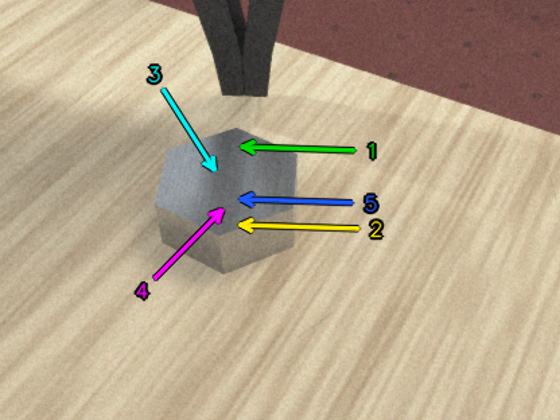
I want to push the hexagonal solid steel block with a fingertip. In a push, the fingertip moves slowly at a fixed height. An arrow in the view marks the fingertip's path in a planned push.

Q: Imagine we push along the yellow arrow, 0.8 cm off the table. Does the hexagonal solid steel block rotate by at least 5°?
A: Yes
